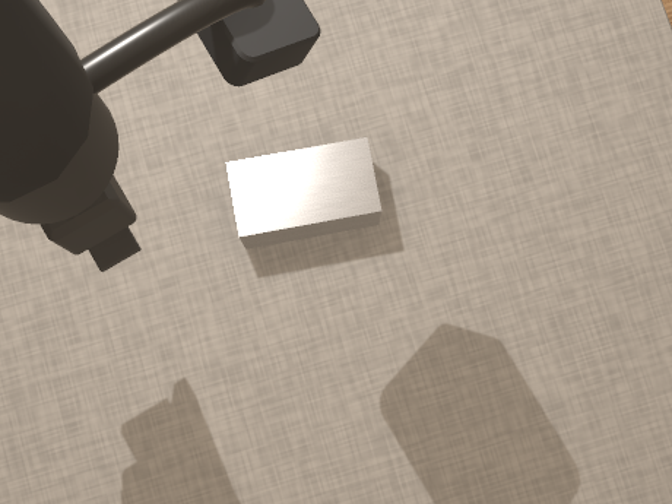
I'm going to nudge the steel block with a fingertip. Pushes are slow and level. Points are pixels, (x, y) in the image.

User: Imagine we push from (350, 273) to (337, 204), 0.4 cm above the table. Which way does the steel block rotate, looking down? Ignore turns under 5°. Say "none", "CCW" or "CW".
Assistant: CCW
